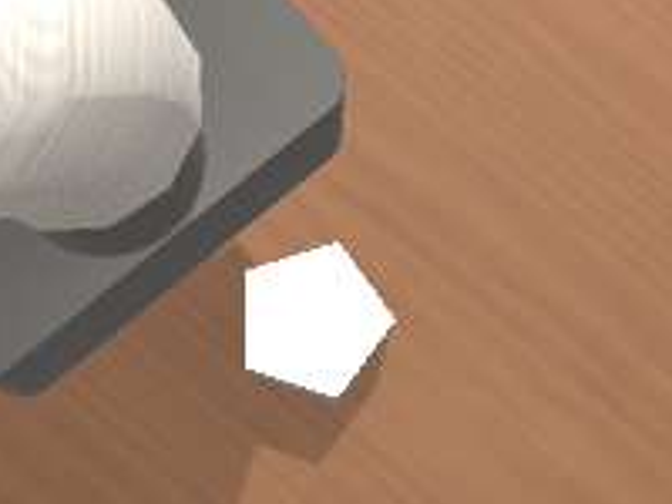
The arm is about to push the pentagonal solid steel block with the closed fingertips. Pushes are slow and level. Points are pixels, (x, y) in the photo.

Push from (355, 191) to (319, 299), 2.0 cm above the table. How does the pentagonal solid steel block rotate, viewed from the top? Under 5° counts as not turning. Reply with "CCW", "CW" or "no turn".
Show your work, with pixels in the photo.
In the photo, it goes mostly down.
The center of mass is at (312, 323).
The push's line passes through the center of mass.
Pushing down, through the center of mass, slides it with almost no turn.
Answer: no turn
